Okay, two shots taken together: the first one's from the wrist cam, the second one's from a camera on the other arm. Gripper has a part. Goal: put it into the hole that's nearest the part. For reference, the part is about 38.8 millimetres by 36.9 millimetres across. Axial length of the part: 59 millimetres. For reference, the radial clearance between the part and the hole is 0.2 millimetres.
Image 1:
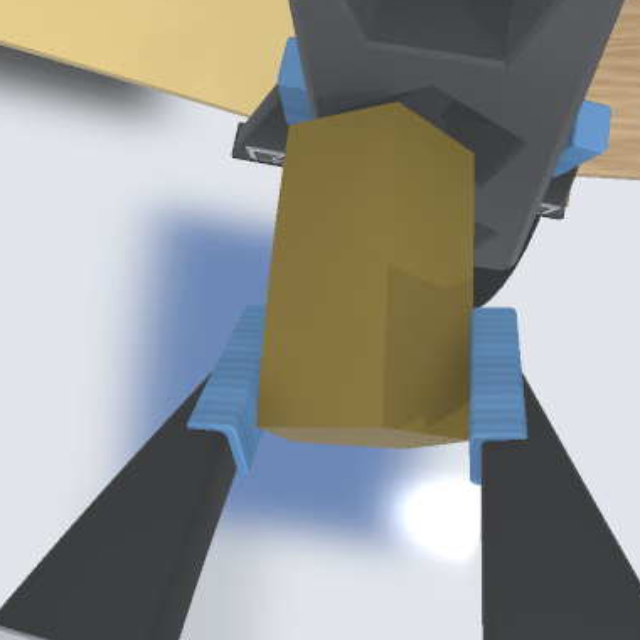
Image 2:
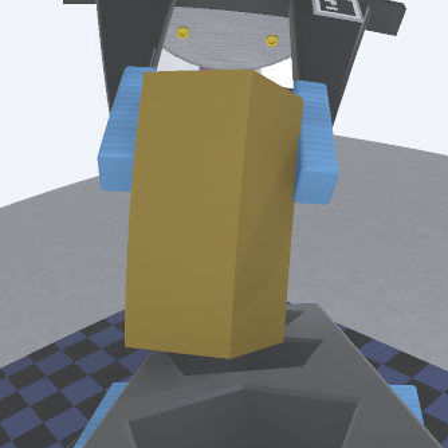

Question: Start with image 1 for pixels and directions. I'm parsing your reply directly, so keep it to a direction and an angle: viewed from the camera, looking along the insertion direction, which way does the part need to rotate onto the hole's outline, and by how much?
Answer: counterclockwise 13°
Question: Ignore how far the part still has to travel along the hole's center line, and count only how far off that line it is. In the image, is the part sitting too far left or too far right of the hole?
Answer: Left
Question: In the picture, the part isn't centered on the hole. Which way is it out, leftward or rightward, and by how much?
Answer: Leftward, 10.2 mm
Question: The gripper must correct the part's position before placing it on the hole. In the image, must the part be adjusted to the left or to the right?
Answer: To the right
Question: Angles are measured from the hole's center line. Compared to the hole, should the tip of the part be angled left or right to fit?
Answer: Right.
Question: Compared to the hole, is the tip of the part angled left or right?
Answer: Left.
